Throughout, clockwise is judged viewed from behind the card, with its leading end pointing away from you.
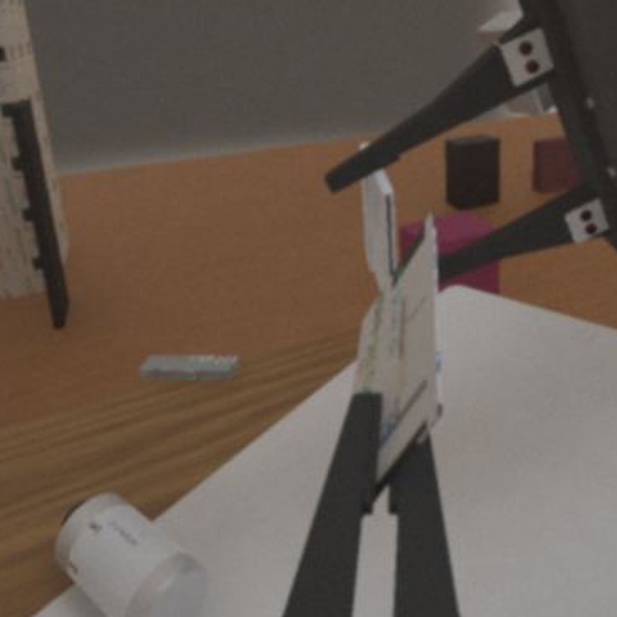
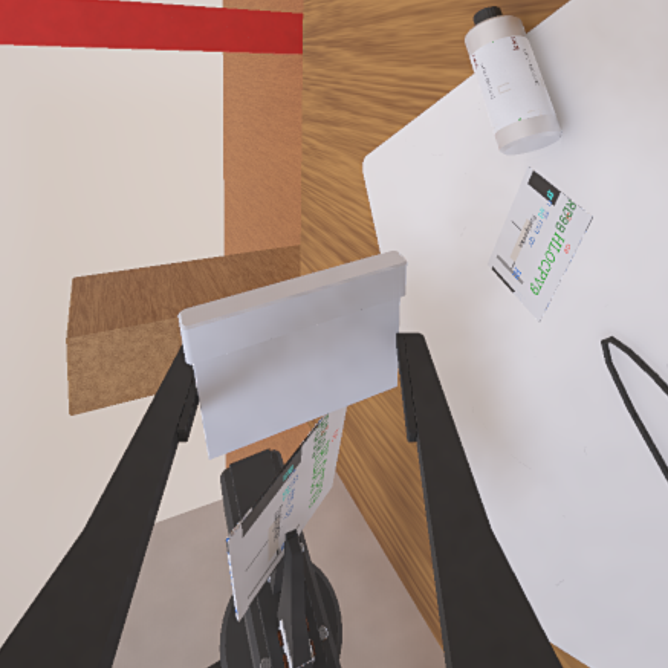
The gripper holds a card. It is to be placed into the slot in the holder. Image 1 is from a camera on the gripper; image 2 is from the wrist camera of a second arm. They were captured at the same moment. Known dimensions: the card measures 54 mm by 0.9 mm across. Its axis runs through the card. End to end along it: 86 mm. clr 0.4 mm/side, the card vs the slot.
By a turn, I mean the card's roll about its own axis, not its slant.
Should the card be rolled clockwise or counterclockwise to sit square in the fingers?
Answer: Counterclockwise
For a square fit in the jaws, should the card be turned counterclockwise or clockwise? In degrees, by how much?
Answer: Counterclockwise, 30°
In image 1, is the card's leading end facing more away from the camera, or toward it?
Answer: Away
